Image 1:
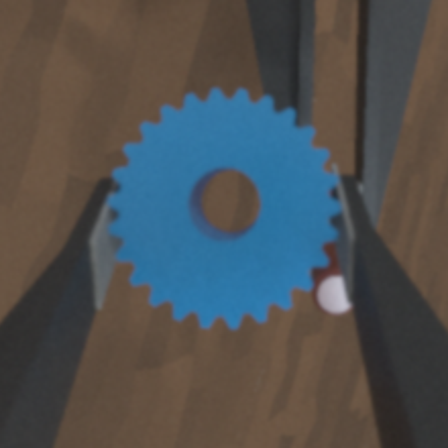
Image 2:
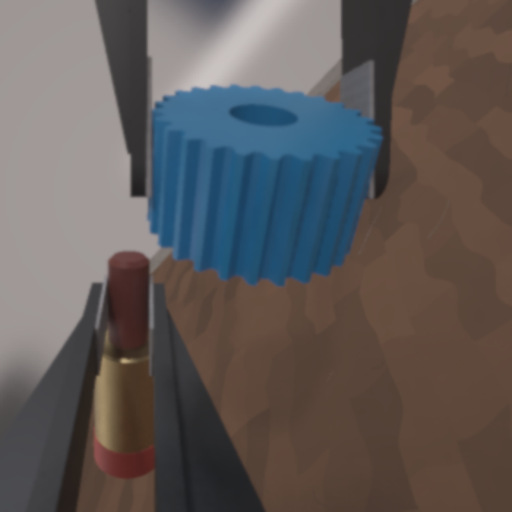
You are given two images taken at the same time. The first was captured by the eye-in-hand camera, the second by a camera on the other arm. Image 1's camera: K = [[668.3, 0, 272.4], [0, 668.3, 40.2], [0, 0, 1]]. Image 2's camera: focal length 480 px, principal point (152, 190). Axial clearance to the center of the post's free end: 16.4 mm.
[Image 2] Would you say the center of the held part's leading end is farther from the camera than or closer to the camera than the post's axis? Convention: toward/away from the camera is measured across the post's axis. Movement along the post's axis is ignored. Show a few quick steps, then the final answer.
Image 2: leading end at (245, 223), post at (128, 256)
Image 1: leading end at (231, 200), post at (336, 294)
Let g be the gap along the axis, d the offset away from image 2's camera, and s the offset to the right in image 2
s ≈ 25.3 mm
In image 2 it looks 6.3 mm out along the axis: 0.94 g + 0.34 d - 0.04 s = 6.3
In image 1 it looks -21.6 mm out along the axis: 0.42 g + 0.84 d - 0.33 s = -21.6
Solving: g = 16.5 mm, d = -24.0 mm
So: closer
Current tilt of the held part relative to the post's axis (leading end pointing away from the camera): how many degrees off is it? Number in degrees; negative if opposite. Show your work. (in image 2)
If it were straight, the held part would be seen about 74° from end-on
It's seen about 60° from end-on
Its tail end leans 74 - 60 = 14° closer to the camera, so its leading end points farther from the camera
So: 14
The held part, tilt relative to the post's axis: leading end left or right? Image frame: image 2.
left
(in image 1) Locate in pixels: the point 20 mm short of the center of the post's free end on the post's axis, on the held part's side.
(349, 340)
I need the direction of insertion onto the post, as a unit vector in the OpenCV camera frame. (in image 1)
[-0.03, -0.06, 1.00]
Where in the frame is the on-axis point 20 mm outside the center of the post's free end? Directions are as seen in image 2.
(129, 178)
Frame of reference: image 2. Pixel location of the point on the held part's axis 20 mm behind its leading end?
(261, 124)
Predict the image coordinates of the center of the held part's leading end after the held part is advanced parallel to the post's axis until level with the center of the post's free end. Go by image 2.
(241, 302)
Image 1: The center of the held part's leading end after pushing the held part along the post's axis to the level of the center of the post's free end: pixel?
(234, 178)
